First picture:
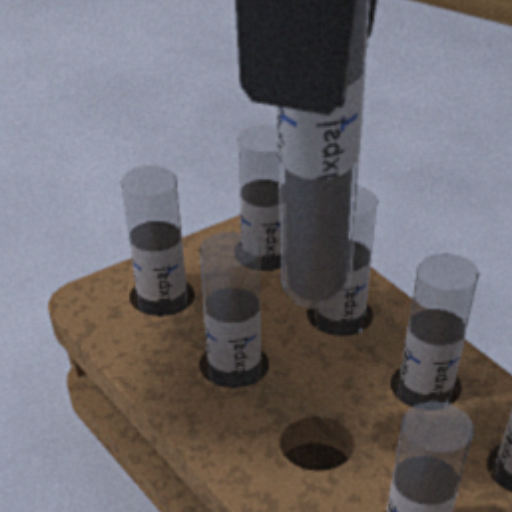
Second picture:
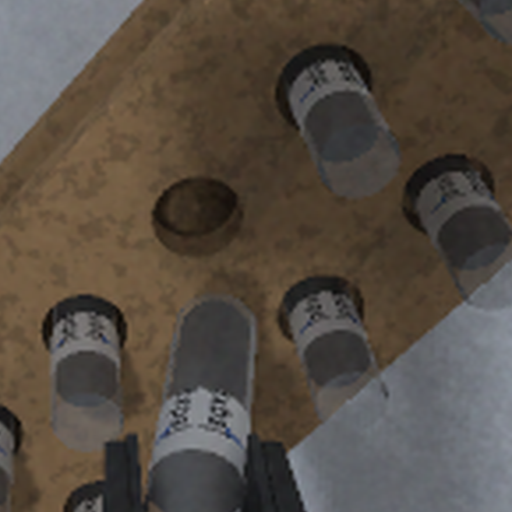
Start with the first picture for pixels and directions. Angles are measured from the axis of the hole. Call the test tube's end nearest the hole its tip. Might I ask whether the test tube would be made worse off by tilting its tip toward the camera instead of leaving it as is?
No
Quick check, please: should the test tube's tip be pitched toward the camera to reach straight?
Yes
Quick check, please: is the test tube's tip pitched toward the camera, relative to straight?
No
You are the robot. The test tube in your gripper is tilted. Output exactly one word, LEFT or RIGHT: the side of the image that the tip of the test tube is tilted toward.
RIGHT
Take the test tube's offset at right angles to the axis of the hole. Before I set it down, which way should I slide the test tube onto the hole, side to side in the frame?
Right
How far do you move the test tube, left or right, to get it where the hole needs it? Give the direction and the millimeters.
1.6 mm right
